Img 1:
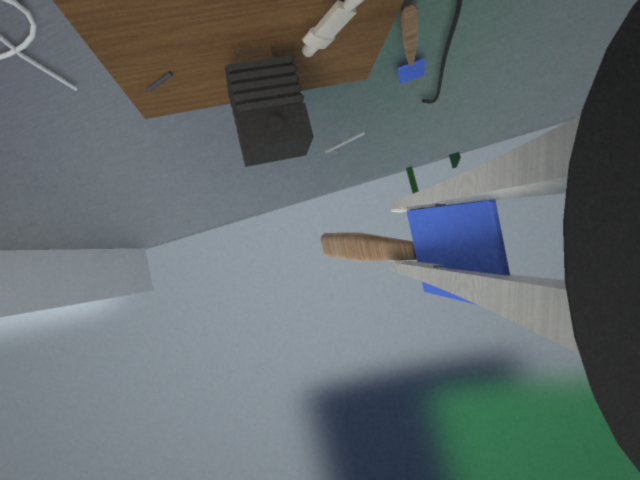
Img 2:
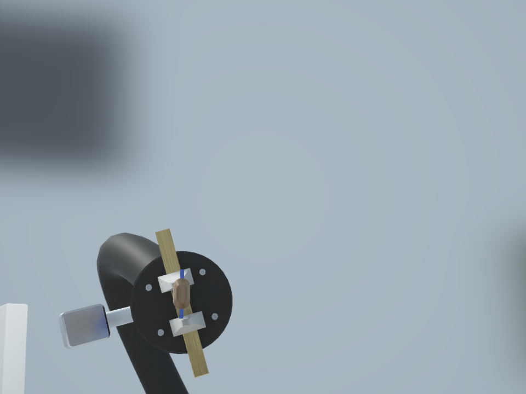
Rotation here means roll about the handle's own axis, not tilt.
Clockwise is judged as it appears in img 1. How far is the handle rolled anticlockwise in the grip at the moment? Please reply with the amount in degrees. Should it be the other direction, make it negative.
16
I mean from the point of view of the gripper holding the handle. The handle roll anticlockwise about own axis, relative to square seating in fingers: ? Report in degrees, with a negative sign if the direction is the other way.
16
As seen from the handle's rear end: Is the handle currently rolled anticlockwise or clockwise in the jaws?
anticlockwise
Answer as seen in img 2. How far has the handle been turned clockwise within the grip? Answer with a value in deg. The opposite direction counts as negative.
16
